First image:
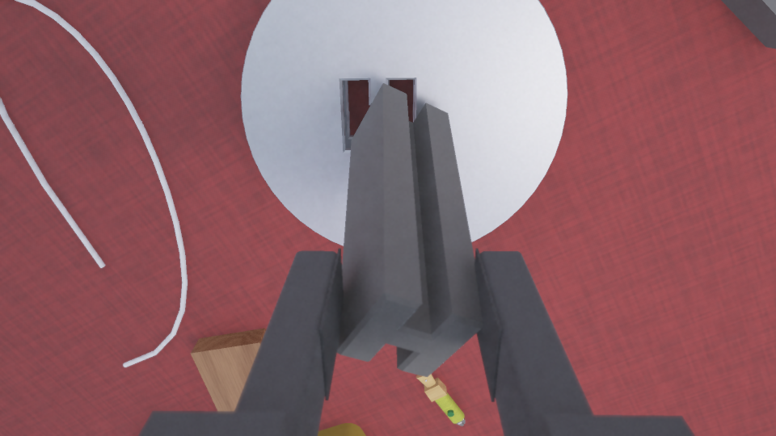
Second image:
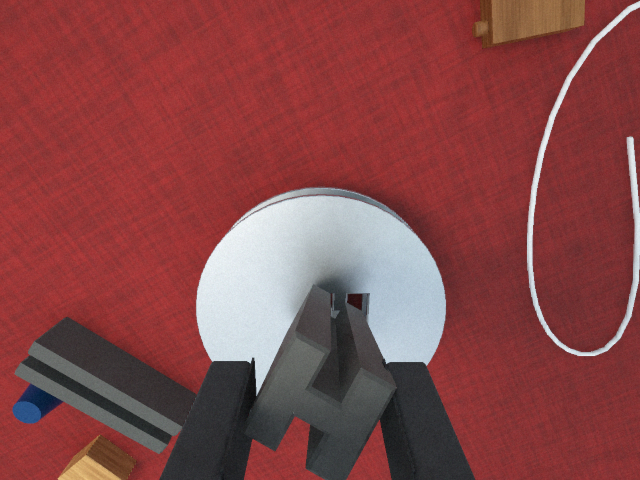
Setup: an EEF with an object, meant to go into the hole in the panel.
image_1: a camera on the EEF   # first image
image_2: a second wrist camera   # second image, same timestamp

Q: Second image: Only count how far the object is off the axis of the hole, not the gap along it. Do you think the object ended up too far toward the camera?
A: Yes
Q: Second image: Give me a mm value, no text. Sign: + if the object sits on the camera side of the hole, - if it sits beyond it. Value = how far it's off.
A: 3
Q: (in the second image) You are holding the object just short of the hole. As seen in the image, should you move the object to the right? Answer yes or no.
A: Yes
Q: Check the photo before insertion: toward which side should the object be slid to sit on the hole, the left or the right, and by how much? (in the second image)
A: The right, 9 mm
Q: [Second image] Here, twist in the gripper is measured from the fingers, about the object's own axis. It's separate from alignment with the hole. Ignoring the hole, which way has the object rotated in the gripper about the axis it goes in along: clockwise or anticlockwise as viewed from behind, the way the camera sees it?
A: clockwise
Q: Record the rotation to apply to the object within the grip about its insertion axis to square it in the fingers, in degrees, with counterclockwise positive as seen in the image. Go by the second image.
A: +28°
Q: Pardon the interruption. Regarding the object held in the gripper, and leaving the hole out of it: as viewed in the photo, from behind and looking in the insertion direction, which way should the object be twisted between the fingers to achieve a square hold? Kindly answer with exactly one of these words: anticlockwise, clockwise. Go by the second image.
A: anticlockwise
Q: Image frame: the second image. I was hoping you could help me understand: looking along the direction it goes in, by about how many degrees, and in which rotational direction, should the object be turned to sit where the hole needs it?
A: 28° counterclockwise
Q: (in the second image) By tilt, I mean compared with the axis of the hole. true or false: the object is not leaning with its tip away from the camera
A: false
